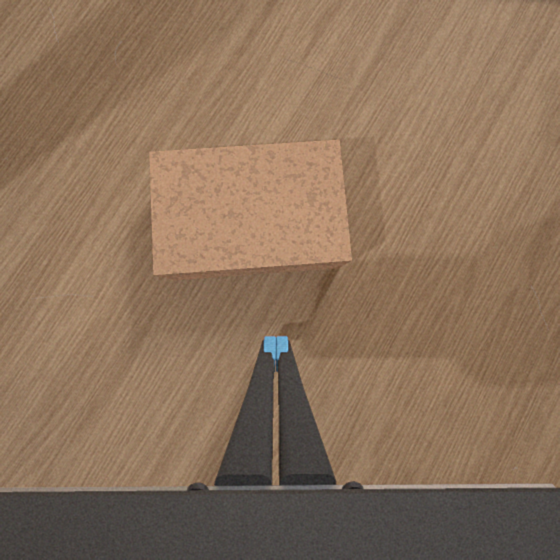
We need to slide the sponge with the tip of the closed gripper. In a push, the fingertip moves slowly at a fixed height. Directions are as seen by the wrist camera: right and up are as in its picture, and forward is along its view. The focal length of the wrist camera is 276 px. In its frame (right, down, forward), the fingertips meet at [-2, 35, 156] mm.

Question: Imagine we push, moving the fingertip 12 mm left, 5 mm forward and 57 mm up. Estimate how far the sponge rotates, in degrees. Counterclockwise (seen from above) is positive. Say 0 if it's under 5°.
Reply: 0

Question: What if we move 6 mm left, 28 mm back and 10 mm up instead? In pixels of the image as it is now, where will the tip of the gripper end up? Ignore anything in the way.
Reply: [263, 334]

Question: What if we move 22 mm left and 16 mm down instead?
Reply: [237, 370]

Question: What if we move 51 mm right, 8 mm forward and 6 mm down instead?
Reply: [362, 349]

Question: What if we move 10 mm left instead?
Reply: [257, 342]
